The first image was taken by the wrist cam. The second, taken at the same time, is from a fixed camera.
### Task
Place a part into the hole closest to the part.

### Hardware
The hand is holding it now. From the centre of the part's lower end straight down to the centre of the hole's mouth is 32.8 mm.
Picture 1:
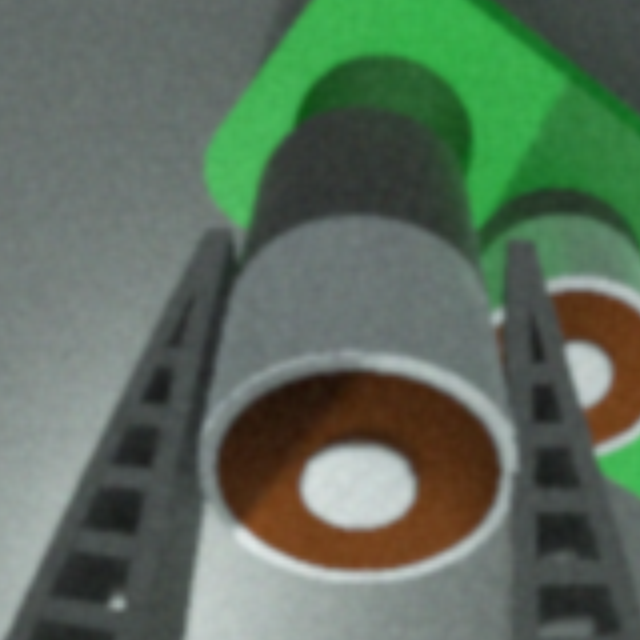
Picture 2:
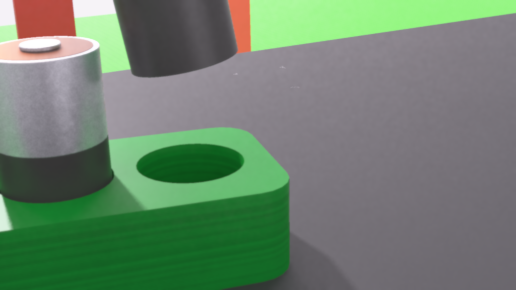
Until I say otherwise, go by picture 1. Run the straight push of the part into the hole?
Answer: No. Swing the part's rear end 7.5 degrees left and 6.3 degrees toward the camera, pivoting on its leading end. Then guide it straight in.
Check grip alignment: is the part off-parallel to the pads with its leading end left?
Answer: Yes
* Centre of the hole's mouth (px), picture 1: [382, 144]
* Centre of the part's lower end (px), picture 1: [362, 204]
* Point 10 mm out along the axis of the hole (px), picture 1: [376, 160]
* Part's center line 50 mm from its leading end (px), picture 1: [359, 414]
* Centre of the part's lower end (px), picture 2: [185, 61]
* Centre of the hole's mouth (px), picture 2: [190, 162]
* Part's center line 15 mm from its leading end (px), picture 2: [173, 12]
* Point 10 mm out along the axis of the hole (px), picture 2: [188, 132]
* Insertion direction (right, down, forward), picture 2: [0.02, 0.94, 0.35]
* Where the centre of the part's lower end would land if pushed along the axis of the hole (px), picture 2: [190, 162]
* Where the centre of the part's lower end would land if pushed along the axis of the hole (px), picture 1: [381, 144]
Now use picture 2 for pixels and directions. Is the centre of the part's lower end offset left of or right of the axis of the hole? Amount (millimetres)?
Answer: Right, 0.1 mm
